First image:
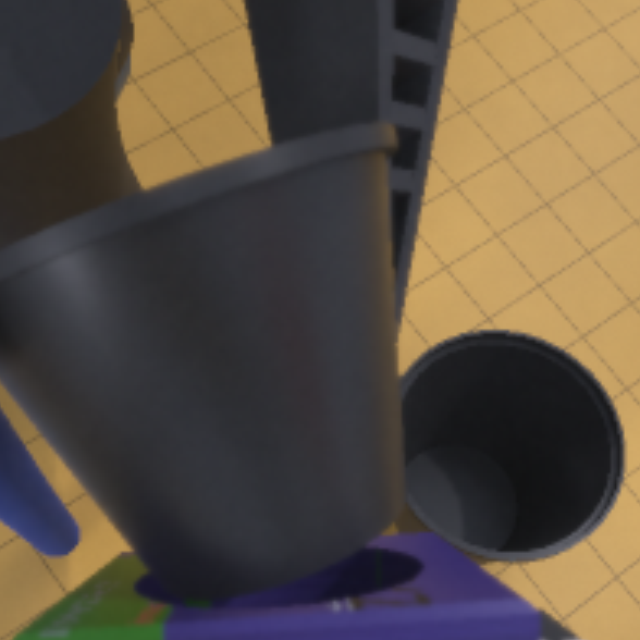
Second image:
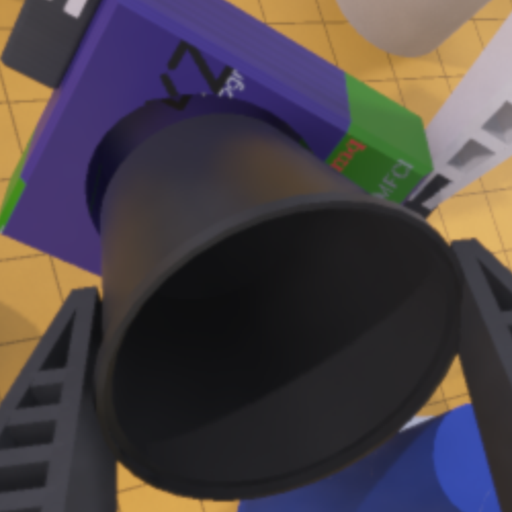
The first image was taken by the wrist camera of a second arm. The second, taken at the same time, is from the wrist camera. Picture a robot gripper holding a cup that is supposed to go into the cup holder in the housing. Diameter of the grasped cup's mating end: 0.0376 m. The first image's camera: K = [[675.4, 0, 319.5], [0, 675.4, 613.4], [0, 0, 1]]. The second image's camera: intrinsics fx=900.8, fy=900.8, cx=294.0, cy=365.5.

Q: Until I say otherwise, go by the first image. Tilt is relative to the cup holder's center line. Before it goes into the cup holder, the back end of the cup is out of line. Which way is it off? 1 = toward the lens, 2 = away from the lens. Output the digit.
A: 1

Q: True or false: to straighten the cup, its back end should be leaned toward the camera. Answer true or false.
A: false
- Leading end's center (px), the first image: (280, 531)
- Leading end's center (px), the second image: (208, 213)
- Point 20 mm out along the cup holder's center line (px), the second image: (201, 275)
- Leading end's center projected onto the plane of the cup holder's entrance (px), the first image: (283, 573)
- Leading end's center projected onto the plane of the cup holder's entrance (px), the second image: (210, 192)
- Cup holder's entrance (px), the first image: (279, 570)
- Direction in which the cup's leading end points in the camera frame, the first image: [0.31, 0.83, 0.45]
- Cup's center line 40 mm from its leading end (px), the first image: (166, 230)

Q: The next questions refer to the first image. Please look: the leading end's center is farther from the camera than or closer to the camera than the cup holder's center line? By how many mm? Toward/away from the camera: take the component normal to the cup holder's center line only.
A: Closer, 2.3 mm

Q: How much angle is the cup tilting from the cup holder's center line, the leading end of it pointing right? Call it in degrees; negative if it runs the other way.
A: 16

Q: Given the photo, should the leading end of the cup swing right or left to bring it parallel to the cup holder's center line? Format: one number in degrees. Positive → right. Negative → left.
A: -16
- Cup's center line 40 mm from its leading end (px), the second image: (290, 365)
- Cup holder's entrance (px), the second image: (206, 202)
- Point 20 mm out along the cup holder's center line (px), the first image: (269, 433)
